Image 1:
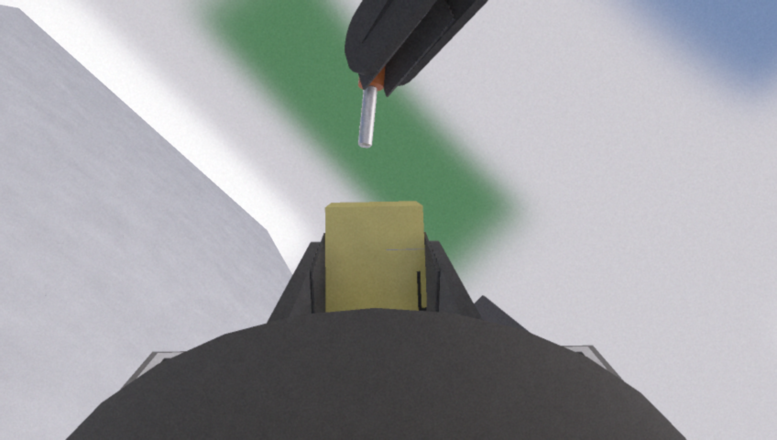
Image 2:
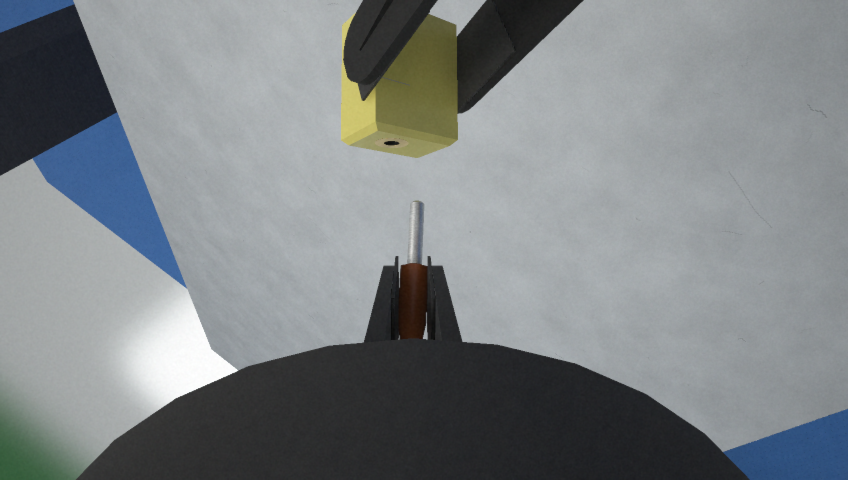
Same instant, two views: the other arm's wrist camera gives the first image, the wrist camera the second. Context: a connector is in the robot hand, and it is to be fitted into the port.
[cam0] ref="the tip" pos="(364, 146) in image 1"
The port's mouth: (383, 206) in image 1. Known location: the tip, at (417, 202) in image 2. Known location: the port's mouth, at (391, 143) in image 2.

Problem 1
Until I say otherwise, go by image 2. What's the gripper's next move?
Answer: Swing the connector's tail end 3° right and 8° away from the camera, pivoting on its tip. Move the connector 7.1 mm left and 1.0 mm away from the camera. Then slide it straight in.
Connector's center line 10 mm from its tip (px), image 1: (368, 113)
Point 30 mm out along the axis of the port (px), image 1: (380, 110)
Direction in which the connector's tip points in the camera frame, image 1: [-0.09, 0.99, -0.08]
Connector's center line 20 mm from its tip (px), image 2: (414, 274)
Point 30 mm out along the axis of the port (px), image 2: (391, 250)
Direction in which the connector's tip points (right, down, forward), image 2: [0.04, -0.97, 0.24]
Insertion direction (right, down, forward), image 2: [0.00, -0.99, 0.10]
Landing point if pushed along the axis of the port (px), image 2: (417, 142)
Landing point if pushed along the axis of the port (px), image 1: (366, 203)
